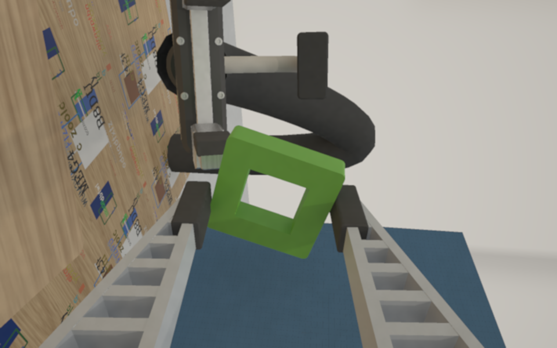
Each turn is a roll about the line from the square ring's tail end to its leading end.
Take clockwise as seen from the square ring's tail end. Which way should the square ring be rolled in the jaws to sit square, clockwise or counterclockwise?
Counterclockwise
